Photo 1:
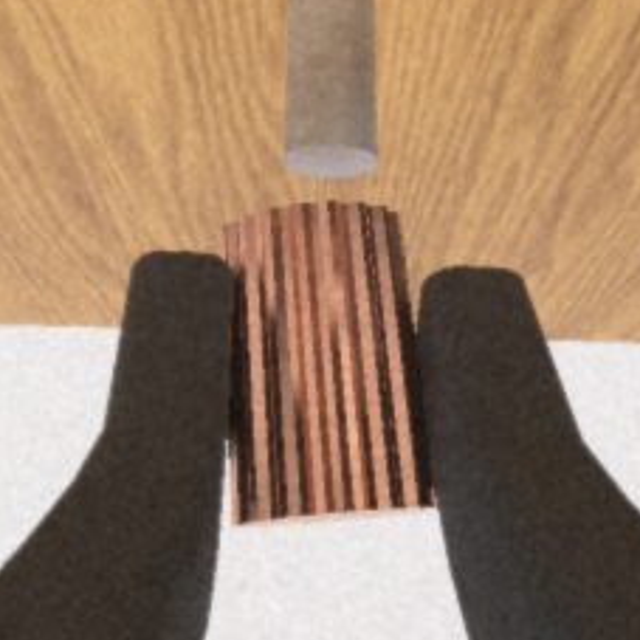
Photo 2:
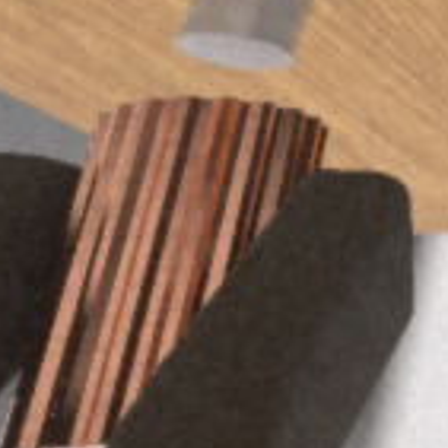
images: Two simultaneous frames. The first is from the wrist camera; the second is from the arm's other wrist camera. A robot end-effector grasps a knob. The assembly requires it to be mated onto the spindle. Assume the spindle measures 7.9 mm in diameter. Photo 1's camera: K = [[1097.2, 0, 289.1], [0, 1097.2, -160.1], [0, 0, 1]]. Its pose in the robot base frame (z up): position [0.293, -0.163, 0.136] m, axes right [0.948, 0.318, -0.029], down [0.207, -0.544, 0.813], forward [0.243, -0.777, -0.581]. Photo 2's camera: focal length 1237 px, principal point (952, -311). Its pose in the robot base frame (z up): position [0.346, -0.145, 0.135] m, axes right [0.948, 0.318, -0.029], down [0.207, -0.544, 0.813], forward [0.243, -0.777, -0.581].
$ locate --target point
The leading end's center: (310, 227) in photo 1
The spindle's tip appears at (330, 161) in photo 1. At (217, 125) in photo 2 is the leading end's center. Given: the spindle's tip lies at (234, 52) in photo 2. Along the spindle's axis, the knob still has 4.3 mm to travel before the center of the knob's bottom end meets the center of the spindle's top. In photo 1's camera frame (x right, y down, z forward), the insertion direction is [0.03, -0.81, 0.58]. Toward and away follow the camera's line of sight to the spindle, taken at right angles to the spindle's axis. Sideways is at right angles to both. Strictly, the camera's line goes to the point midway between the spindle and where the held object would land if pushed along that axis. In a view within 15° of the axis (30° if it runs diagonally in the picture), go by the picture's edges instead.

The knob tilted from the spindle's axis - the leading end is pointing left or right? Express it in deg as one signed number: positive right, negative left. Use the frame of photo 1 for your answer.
-6

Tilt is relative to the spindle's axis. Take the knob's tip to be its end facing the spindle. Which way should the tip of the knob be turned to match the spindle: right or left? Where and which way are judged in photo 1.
Right

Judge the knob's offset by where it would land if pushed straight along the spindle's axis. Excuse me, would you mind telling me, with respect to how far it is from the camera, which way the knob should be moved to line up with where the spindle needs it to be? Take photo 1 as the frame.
Nearer the camera

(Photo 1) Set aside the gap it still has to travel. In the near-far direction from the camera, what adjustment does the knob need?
Move it nearer the camera.
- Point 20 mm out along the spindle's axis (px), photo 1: (328, 435)
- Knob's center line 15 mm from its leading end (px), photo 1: (327, 431)
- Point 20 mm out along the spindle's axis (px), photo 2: (119, 360)
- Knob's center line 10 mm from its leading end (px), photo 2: (180, 273)
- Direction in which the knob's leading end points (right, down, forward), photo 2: [-0.07, -0.83, 0.56]
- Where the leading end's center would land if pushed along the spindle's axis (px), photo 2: (238, 68)
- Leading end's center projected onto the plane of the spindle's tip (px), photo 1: (311, 176)

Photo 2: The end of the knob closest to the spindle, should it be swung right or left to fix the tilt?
It should be swung right.
